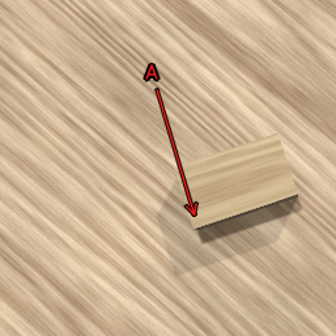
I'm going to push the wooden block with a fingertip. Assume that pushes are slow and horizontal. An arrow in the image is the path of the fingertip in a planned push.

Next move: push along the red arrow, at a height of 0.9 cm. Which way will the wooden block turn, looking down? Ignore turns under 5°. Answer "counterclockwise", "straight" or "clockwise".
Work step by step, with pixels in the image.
The push goes from [156, 89] to [194, 214].
In the image, it goes mostly down.
The center of mass is at [237, 182].
The push's line passes left of the center of mass.
Pushing down, left of the center of mass, turns it counterclockwise.
Answer: counterclockwise
